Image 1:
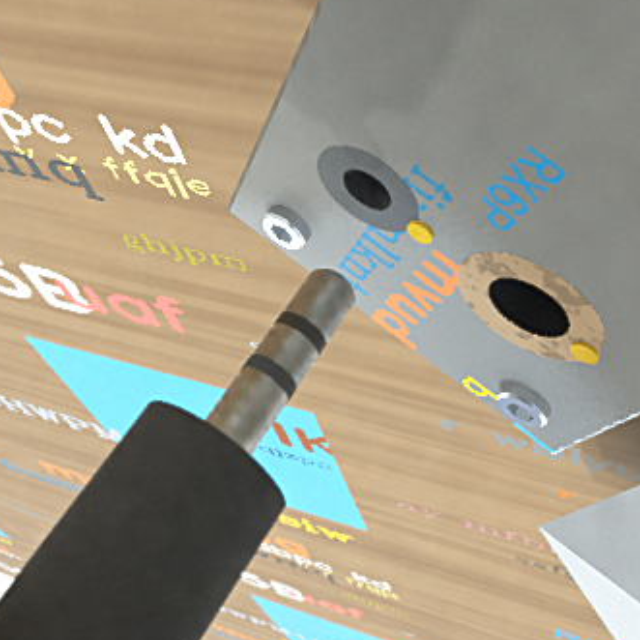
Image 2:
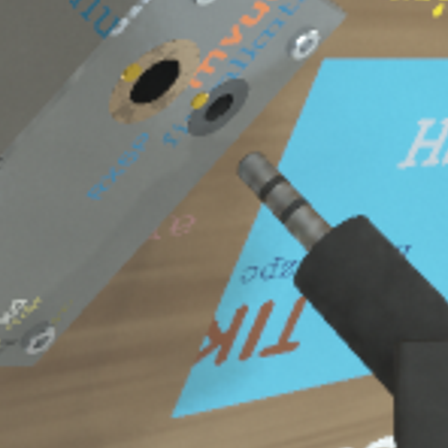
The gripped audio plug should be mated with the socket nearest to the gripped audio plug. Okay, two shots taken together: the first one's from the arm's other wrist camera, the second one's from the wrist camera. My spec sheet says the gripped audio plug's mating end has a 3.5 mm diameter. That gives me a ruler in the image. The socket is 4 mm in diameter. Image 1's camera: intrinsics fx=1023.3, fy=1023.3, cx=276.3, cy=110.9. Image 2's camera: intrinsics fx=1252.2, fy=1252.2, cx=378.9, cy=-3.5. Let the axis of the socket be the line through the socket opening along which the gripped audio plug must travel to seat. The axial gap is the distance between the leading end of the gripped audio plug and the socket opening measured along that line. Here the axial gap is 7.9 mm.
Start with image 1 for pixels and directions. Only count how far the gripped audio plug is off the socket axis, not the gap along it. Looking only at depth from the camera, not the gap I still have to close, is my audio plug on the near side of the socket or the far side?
It's on the near side.

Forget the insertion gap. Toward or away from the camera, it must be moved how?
Away from the camera

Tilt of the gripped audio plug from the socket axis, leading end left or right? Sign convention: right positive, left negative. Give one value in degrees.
-1
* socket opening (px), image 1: (367, 189)
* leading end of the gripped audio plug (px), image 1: (336, 281)
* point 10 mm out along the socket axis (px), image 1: (290, 292)
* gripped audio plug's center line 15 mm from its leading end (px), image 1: (204, 470)
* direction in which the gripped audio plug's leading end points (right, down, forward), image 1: [0.55, -0.65, 0.52]
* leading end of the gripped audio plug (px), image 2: (247, 161)
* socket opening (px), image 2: (218, 107)
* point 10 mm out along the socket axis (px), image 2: (274, 168)
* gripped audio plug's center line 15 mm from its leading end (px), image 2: (337, 259)
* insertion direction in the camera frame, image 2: [-0.66, -0.61, 0.43]
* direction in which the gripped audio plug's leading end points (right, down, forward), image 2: [-0.66, -0.61, 0.44]
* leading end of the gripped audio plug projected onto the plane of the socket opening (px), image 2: (202, 112)
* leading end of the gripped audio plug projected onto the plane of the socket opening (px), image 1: (395, 199)
